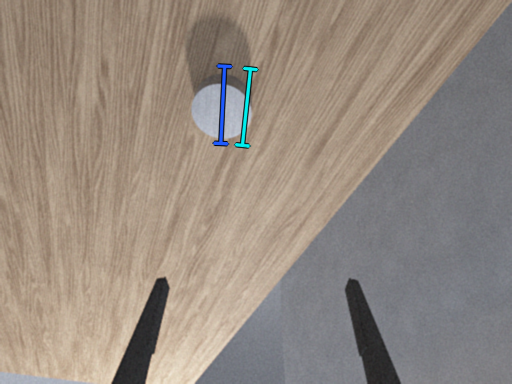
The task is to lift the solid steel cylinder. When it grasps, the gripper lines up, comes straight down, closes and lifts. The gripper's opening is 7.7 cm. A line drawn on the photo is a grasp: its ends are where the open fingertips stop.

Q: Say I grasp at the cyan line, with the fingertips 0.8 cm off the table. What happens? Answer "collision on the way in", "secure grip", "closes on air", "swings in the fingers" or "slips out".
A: slips out
